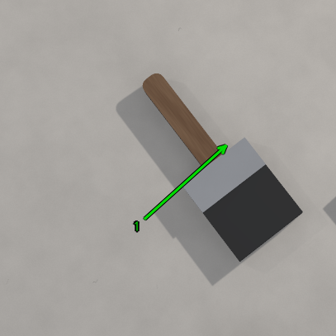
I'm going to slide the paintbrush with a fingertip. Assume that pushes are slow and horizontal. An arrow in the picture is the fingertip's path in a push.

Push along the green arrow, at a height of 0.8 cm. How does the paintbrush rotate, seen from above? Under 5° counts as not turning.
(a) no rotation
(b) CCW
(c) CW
c
